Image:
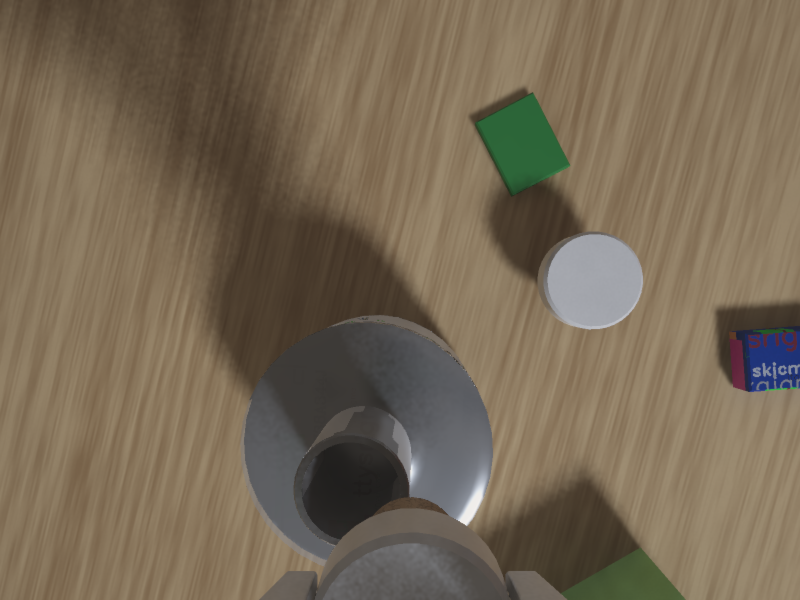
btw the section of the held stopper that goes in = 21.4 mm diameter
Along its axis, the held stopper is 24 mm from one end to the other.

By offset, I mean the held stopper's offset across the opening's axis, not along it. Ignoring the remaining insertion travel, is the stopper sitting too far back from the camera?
Yes.
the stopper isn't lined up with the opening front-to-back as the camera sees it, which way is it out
back, away from the camera
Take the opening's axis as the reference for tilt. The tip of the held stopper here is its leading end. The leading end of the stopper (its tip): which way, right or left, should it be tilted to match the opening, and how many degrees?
Right, 1.6°
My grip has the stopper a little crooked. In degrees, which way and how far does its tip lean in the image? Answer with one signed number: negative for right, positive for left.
1.6°
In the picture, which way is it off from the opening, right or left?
right
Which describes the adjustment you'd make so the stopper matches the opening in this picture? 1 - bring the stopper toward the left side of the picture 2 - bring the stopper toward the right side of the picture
1
